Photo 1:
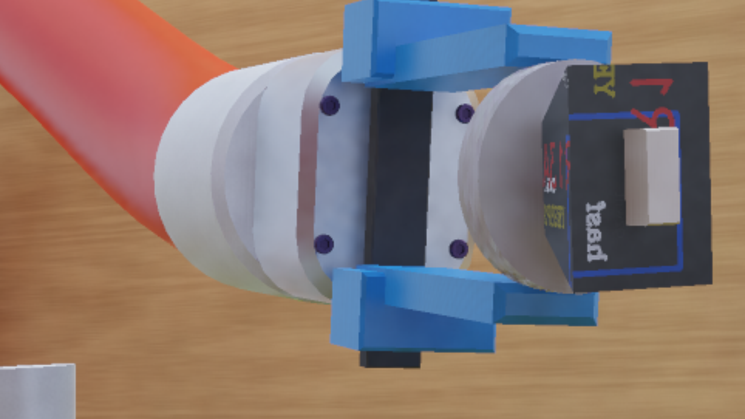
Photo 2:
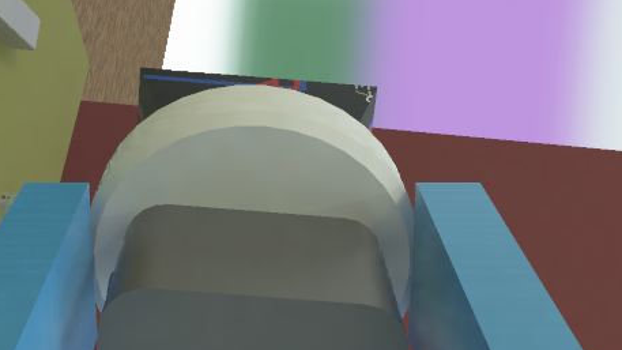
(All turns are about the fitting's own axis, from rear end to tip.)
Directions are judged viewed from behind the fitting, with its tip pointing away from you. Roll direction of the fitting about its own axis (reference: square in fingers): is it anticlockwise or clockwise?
clockwise
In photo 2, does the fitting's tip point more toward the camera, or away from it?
away
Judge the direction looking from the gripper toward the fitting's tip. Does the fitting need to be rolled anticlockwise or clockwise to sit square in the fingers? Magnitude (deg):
5 degrees anticlockwise
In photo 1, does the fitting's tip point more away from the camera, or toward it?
toward
